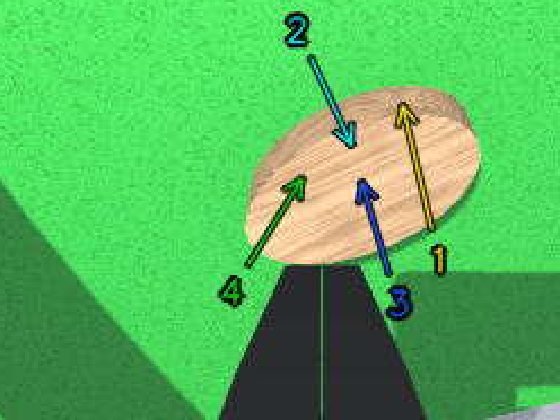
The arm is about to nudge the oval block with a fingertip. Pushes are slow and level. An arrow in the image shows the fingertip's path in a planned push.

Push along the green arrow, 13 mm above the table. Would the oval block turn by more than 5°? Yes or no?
Yes
